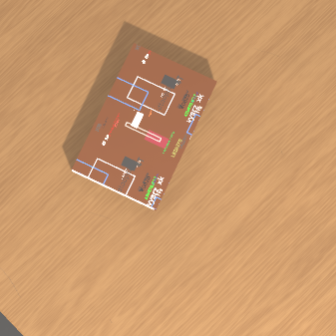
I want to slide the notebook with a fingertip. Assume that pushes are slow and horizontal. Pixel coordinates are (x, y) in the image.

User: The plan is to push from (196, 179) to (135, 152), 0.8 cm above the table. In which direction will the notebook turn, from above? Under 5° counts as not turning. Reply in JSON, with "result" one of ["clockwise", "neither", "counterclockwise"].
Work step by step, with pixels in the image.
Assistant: In the image, it goes mostly left.
The center of mass is at (144, 126).
The push's line passes below the center of mass.
Pushing left, below the center of mass, turns it clockwise.
Answer: {"result": "clockwise"}
